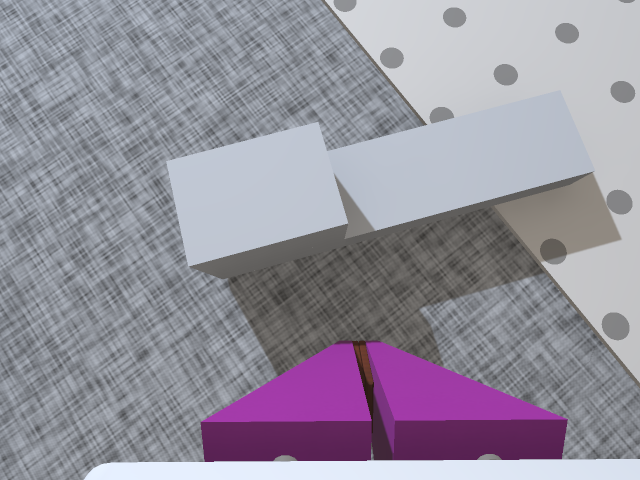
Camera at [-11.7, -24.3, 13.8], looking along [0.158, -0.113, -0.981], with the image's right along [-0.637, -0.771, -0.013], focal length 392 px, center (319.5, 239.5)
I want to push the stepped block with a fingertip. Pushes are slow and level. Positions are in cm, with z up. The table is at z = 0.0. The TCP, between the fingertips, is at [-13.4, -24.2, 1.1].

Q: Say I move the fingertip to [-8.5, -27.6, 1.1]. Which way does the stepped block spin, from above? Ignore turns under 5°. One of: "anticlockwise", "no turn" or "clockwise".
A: clockwise

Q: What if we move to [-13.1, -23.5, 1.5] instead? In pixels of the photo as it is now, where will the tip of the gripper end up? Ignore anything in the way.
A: [334, 374]

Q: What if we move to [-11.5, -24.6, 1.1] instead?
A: [328, 306]
